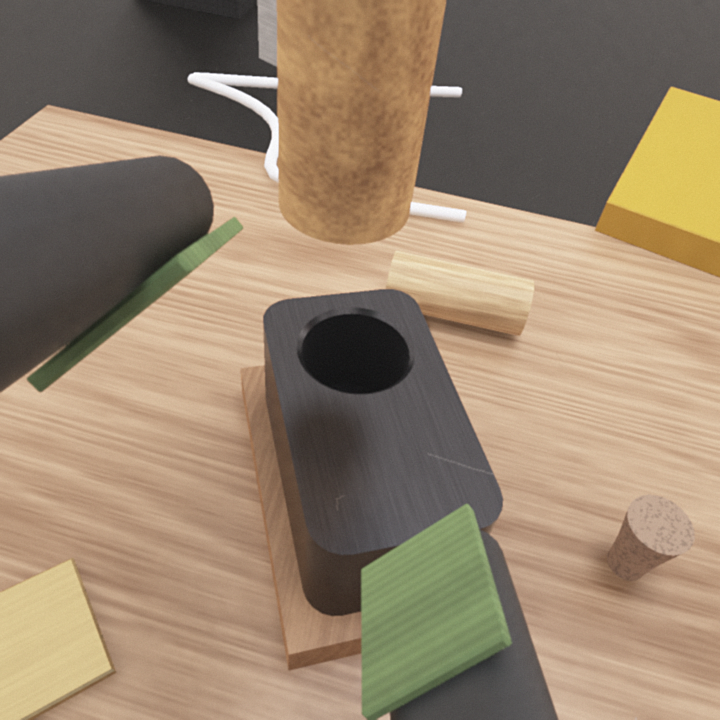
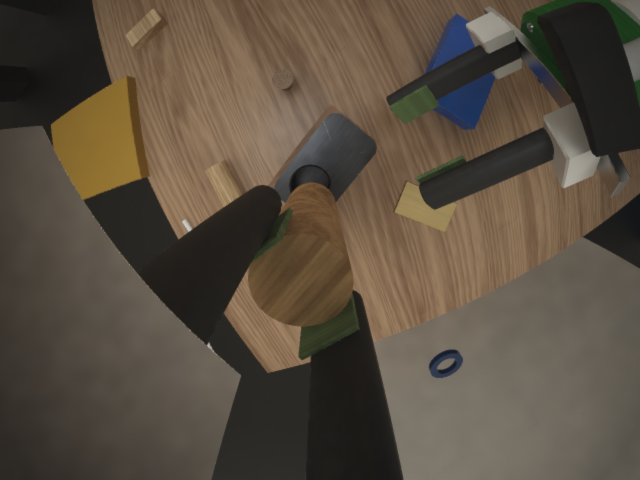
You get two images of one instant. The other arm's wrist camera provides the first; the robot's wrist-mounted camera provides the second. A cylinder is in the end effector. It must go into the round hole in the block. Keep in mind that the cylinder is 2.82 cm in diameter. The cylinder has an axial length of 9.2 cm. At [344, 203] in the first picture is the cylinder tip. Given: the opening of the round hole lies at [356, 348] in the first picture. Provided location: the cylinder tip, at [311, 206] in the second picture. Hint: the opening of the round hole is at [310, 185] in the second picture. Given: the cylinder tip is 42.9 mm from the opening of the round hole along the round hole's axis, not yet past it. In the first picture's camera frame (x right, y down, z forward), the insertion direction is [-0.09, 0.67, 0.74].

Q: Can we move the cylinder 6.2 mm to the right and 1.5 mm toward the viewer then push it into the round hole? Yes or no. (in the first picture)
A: Yes. It's already straight, so go ahead.
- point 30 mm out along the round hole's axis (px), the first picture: [367, 258]
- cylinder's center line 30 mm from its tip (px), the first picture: [356, 62]
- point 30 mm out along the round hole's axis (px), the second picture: [308, 192]
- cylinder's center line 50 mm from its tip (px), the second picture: [307, 233]
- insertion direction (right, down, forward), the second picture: [0.00, -0.34, 0.94]
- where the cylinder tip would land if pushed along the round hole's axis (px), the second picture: [313, 193]
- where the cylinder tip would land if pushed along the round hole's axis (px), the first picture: [333, 341]
